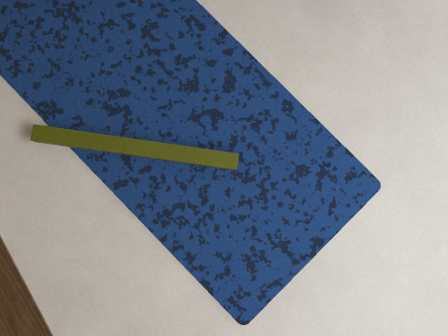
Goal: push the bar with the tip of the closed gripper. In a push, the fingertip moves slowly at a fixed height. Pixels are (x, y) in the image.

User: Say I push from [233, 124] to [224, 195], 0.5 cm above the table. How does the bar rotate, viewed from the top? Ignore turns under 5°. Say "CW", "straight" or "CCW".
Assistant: CW
